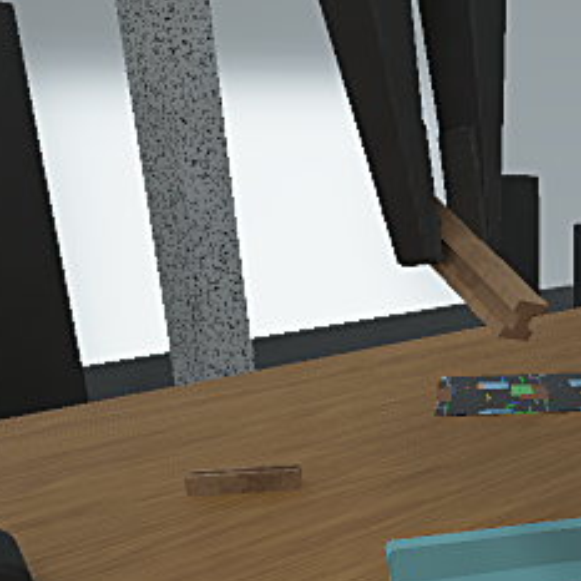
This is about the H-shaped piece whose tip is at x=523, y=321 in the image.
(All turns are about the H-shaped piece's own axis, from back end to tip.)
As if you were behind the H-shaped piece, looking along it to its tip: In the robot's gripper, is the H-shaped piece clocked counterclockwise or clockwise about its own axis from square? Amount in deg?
17.0° counterclockwise
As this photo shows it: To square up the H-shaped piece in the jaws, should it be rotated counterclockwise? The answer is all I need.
yes
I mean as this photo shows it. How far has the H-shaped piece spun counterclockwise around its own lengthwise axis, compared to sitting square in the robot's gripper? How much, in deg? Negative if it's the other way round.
-17.0
